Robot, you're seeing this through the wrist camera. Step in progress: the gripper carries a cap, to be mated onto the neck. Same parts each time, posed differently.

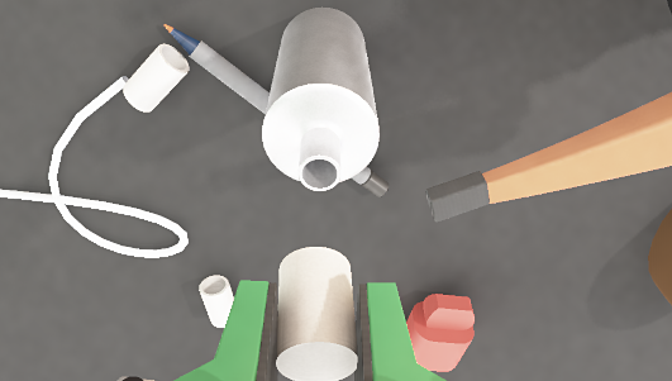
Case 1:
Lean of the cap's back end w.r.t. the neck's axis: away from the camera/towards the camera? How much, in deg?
Away, 5°
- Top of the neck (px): (319, 174)
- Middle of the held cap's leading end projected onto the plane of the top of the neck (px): (317, 196)

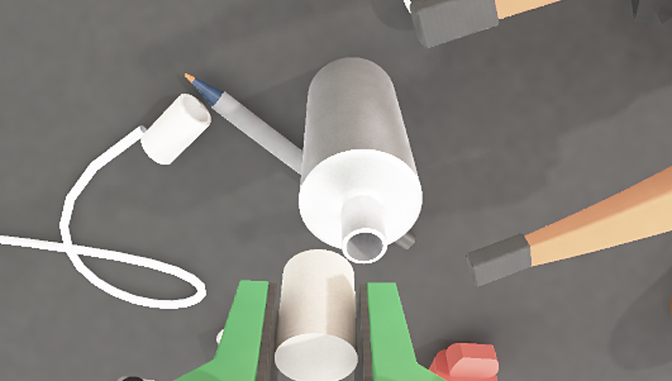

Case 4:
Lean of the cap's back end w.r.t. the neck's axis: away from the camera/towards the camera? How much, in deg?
0°
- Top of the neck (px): (364, 247)
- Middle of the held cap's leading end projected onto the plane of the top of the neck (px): (319, 243)

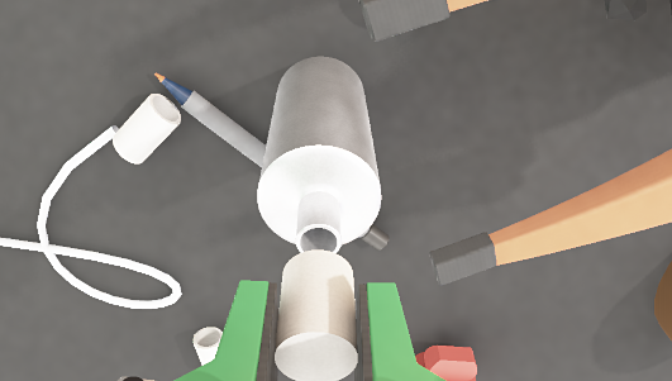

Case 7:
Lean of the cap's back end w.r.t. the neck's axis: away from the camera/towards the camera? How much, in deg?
0°
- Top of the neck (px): (318, 242)
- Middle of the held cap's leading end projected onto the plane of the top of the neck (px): (318, 245)

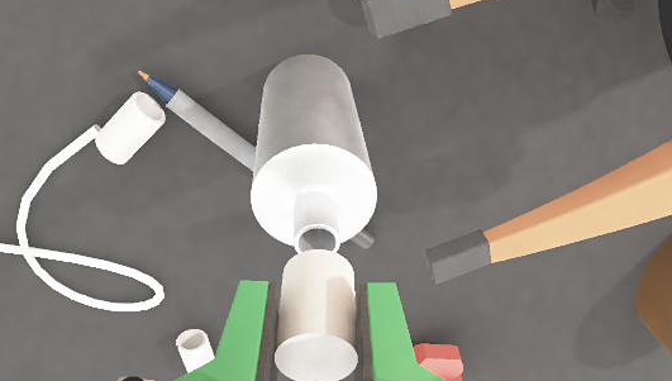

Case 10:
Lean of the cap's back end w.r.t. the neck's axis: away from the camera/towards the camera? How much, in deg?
0°
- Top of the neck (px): (317, 243)
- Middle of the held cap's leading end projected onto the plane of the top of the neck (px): (316, 249)

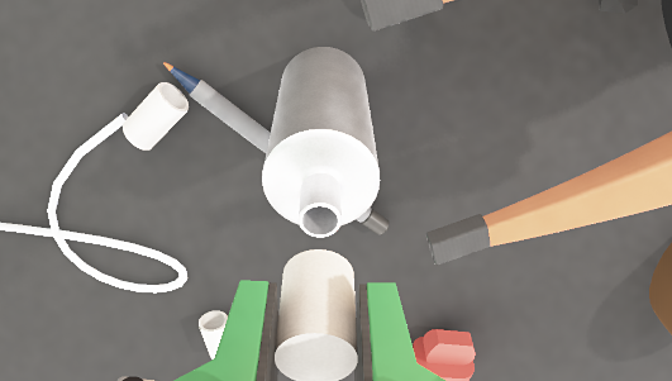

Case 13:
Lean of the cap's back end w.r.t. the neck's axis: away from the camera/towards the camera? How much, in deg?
0°
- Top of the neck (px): (319, 221)
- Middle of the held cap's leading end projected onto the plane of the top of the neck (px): (319, 221)

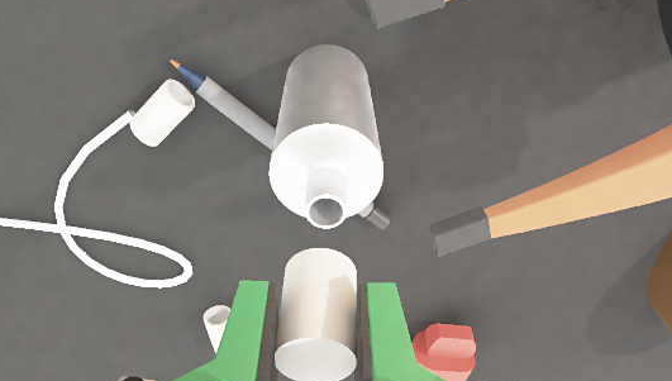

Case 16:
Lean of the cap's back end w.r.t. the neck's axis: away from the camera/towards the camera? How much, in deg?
Away, 4°
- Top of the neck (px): (325, 212)
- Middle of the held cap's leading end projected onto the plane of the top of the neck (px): (322, 207)

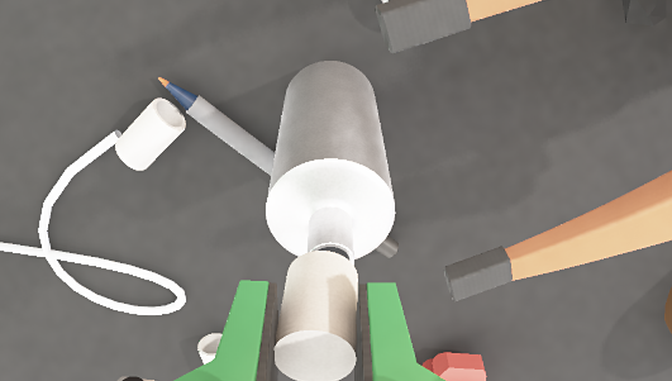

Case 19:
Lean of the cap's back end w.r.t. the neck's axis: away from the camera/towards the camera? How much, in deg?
Towards, 2°
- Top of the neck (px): (330, 261)
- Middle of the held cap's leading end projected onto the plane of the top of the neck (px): (322, 264)
